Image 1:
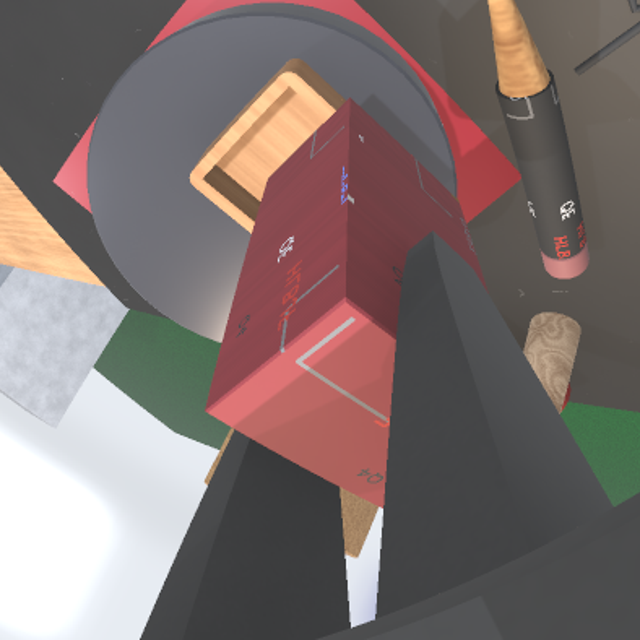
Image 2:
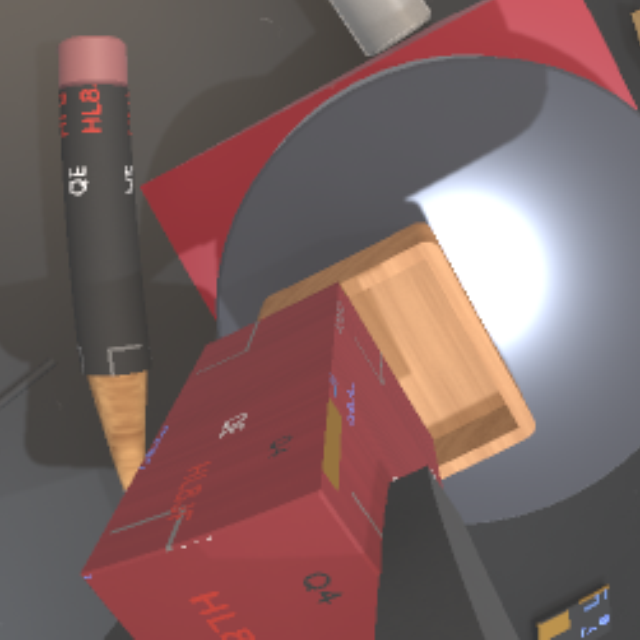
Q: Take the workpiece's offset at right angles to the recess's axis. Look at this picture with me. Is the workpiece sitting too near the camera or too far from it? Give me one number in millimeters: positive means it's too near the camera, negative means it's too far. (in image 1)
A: +4.7 mm

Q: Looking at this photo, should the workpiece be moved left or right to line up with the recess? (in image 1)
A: It should be moved left.

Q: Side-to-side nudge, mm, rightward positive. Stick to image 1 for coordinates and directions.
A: -14.4 mm

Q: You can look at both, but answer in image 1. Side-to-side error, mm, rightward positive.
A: 14.4 mm

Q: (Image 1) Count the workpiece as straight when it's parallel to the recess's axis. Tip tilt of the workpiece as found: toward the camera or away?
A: As found, the tip is tilted 2° toward the camera.

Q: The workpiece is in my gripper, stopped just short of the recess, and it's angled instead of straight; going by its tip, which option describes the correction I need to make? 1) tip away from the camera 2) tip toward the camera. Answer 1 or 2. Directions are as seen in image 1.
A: 1

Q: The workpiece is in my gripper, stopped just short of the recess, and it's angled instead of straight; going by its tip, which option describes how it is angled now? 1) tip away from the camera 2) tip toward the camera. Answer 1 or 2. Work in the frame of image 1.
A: 2
